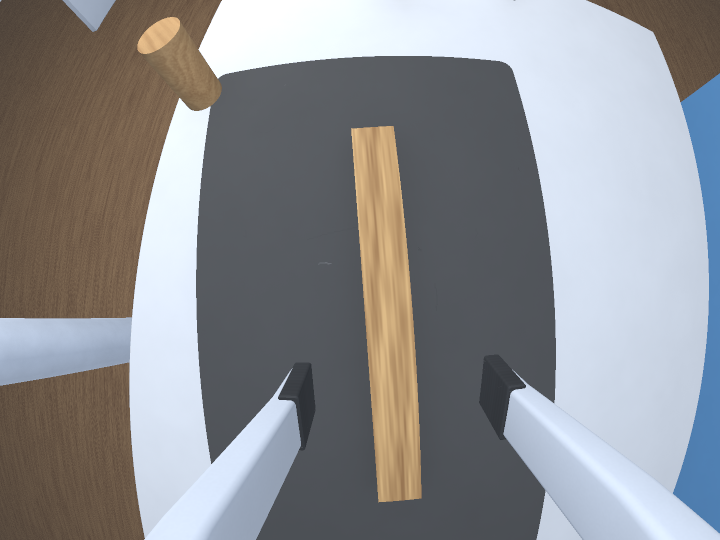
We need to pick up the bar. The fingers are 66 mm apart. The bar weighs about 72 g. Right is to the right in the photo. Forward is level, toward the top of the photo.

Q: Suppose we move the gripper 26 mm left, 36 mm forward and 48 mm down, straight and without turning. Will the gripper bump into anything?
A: No

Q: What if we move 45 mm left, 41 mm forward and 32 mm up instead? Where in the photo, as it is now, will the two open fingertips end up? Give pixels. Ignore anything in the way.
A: (167, 275) and (368, 270)

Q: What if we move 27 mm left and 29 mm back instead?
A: (253, 449) and (413, 452)

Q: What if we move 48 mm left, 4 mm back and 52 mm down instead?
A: (245, 367) and (362, 368)

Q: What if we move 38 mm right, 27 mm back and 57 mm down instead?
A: (399, 410) and (509, 400)

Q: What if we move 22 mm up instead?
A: (302, 402) and (501, 393)

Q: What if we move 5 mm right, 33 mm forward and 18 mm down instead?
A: (332, 304) and (480, 299)

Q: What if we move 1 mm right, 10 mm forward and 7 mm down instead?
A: (319, 359) and (479, 353)

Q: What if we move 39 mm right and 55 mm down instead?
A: (402, 364) and (514, 355)
